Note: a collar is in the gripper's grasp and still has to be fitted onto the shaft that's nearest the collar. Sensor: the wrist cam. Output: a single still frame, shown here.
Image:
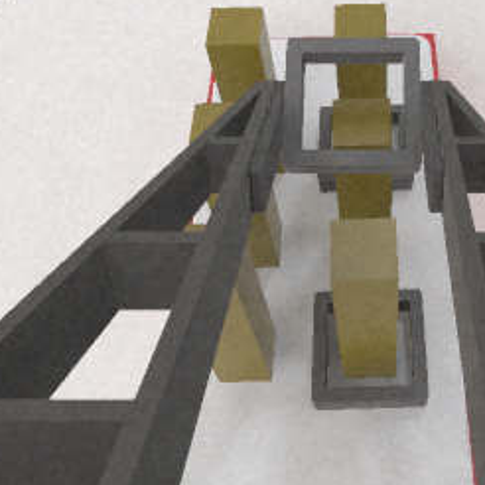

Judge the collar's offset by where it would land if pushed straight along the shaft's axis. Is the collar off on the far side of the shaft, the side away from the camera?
No

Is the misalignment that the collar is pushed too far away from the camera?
No

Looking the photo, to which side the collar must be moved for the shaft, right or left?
Right

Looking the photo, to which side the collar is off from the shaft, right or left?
Left

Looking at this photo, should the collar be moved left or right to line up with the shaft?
It should be moved right.

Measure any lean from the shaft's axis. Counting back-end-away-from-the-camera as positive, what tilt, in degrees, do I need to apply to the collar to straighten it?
19 degrees

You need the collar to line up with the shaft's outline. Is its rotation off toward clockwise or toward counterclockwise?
It's off toward clockwise.

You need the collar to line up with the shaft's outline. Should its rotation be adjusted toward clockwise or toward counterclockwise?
It should be adjusted toward counterclockwise.
